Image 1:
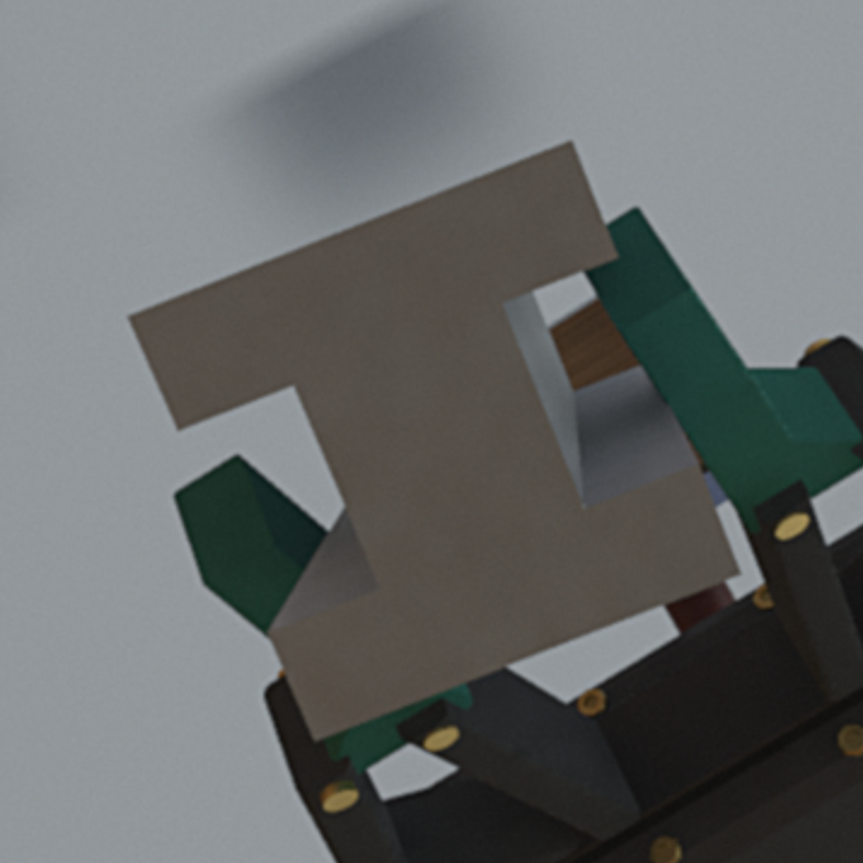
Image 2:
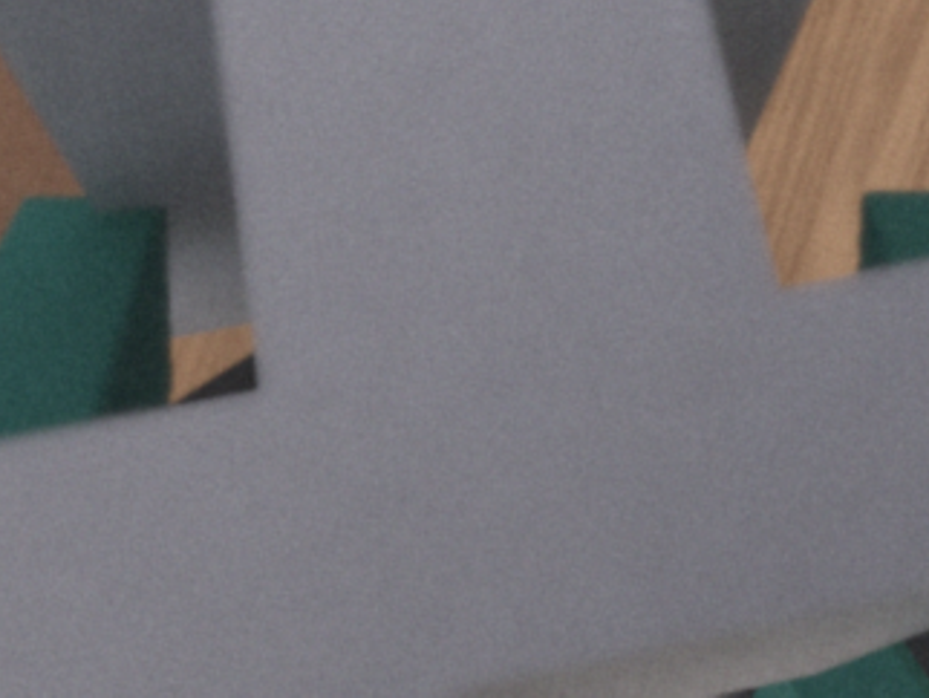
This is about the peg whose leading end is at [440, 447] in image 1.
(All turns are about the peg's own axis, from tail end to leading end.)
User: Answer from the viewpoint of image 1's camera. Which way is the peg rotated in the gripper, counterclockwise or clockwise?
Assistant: Clockwise
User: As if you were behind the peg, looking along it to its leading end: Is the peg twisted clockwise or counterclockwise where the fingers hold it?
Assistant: Counterclockwise
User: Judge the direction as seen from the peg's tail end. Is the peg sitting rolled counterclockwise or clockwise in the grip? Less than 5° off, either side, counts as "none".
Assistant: Counterclockwise
